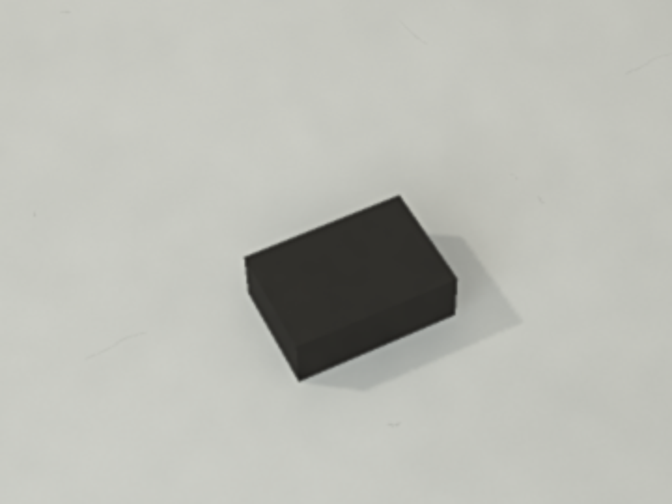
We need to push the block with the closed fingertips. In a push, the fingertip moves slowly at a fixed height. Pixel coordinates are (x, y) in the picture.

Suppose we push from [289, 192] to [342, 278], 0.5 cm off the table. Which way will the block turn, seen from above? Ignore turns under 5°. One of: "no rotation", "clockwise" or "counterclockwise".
no rotation
